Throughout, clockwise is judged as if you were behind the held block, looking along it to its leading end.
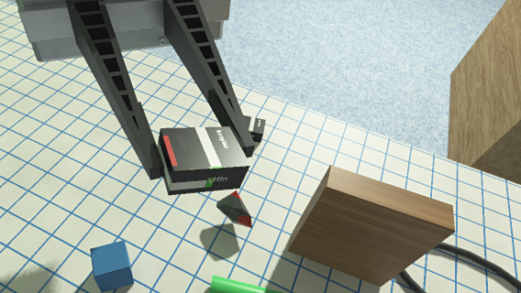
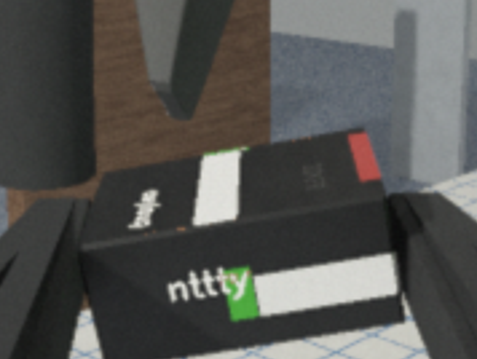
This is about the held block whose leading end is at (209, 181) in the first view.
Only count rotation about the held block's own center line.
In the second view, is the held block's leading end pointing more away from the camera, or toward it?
Away
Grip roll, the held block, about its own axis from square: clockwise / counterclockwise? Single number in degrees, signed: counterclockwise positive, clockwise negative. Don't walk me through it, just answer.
10
